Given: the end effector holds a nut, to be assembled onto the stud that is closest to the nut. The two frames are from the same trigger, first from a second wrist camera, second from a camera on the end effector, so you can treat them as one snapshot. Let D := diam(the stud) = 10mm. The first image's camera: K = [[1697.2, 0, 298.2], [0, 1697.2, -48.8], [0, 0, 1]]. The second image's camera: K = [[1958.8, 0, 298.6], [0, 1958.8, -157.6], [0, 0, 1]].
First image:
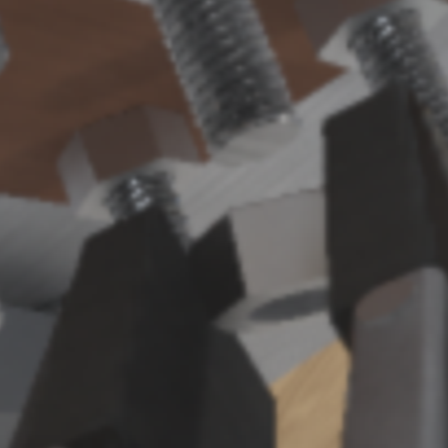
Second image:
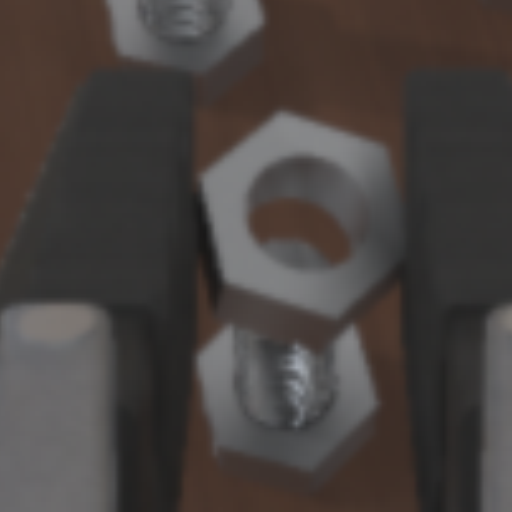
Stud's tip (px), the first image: (258, 144)
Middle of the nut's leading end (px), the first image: (280, 220)
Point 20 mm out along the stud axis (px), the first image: (332, 328)
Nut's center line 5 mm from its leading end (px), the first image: (292, 270)
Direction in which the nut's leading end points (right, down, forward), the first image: [-0.23, -0.88, 0.42]
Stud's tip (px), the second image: (284, 288)
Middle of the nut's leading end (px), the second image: (292, 253)
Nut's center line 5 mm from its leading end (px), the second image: (301, 229)
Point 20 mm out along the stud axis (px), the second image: (283, 191)
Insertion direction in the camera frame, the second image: [0.00, 0.58, 0.81]
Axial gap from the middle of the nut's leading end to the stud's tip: 8 mm
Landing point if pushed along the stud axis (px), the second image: (292, 291)
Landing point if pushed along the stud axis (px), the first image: (250, 146)

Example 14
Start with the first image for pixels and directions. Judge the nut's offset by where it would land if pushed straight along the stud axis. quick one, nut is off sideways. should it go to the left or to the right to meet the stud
to the right

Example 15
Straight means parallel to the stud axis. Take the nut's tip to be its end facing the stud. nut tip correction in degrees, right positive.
-8

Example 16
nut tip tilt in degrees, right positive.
8

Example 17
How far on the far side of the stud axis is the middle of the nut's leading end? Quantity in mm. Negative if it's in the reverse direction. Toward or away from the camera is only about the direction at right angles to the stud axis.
0
